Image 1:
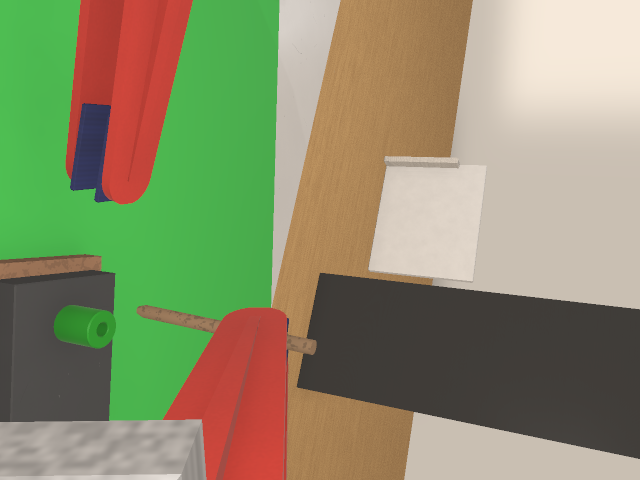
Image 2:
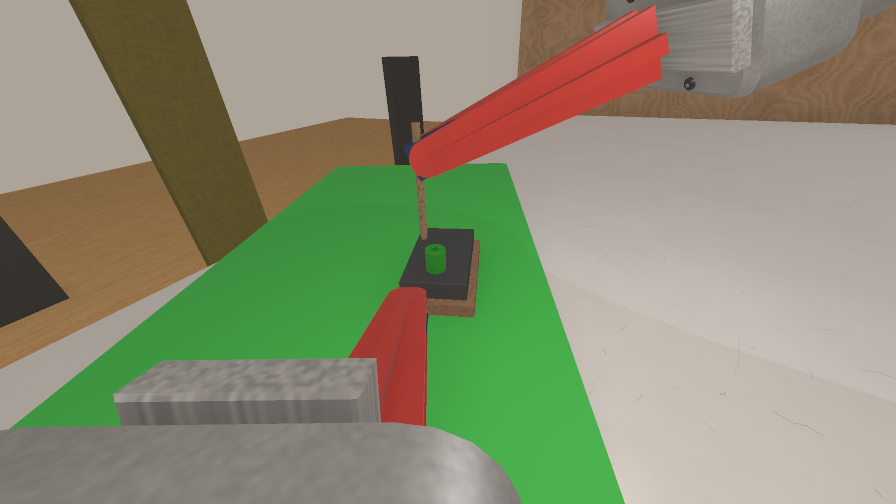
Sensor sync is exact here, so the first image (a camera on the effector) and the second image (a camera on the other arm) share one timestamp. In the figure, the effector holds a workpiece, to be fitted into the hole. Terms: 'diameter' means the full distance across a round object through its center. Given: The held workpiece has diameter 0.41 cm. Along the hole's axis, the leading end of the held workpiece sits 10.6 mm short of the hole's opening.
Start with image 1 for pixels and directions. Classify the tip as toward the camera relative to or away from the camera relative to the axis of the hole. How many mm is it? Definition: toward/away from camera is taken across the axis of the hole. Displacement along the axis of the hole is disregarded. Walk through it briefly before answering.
Image 1: tip at [139, 310], hole at [102, 329]
Image 2: tip at [424, 238], hole at [435, 248]
Let g be the gap along the axis, d the offset away from image 1's camera, and s the offset downward in image 1
s ≈ -8.1 mm
In image 1 it looks 9.0 mm out along the axis: 0.73 g + 0.68 d + 0.02 s = 9.0
In image 2 it looks -5.7 mm across the axis (right is positive): -0.88 d + 0.47 s = -5.7
Solving: g = 10.5 mm, d = 2.2 mm
Final answer: Away, 2.2 mm

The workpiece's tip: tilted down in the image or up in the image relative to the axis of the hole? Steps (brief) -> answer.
Tip at [139, 310]
50 mm back along its center line: [276, 339]
If it were straight, that would be at [277, 333]
The difference has a component of 6.4 px down in the image
At about 3.57 px/mm, that's 6.4 / 3.57 = 1.8 mm
Its back end leans asin(1.8 / 50) = 2° that way, so its tip points up in the image
Final answer: Up

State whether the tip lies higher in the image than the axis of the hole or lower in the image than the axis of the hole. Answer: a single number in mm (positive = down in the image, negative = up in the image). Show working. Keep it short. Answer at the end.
Tip at [139, 310], hole at [102, 329]
Gap along the axis ≈ 10.6 mm
Pushed straight in, it lands at [113, 305]
Its miss has a component of 25.5 px up in the image
Scale that way ≈ 3.15 px/mm
Offset = 25.5 / 3.15 = 8.1 mm
Final answer: -8.1
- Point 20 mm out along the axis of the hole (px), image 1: [152, 339]
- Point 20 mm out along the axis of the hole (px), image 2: [432, 218]
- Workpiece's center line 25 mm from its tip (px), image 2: [421, 196]
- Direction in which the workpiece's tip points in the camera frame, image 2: [0.03, 0.87, 0.49]
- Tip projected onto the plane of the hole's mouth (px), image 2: [425, 254]

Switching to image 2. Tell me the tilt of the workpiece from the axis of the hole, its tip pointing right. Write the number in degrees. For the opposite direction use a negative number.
-1

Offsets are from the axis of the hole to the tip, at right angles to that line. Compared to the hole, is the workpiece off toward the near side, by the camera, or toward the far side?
Toward the near side, 6.0 mm.

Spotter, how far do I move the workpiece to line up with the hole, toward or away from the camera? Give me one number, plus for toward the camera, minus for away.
-6.0 mm
